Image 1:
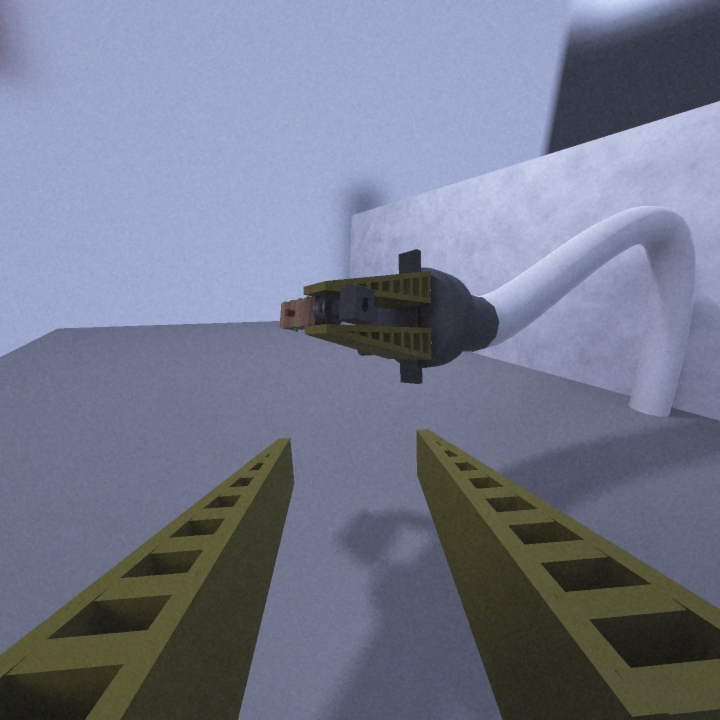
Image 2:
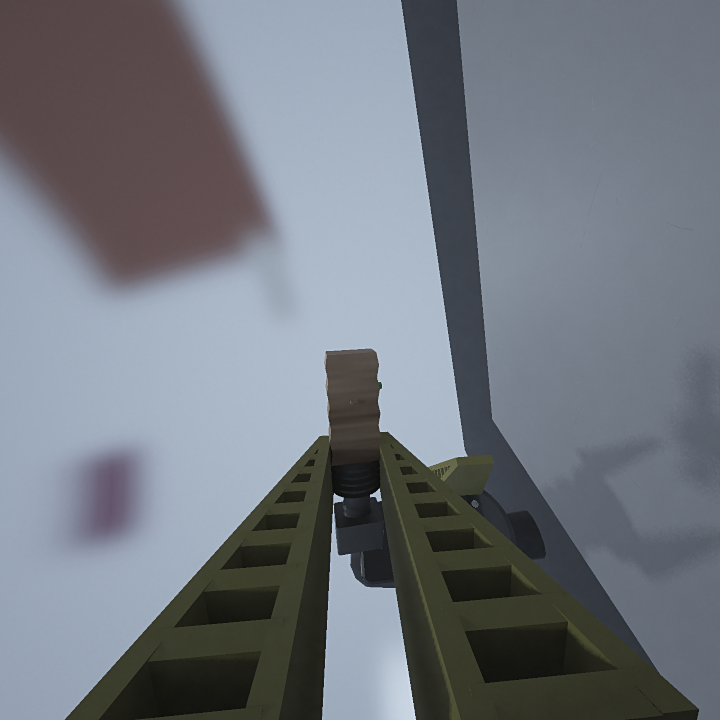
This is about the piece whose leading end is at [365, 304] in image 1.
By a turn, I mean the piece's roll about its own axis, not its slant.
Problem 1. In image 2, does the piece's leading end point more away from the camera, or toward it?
away
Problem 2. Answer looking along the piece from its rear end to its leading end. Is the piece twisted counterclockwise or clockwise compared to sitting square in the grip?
counterclockwise
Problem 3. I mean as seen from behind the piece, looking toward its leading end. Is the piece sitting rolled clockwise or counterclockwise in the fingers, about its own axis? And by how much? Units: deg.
7° counterclockwise
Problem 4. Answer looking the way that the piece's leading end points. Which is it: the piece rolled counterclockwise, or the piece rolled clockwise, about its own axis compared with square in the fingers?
counterclockwise
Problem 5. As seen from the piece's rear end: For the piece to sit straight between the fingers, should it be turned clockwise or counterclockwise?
clockwise
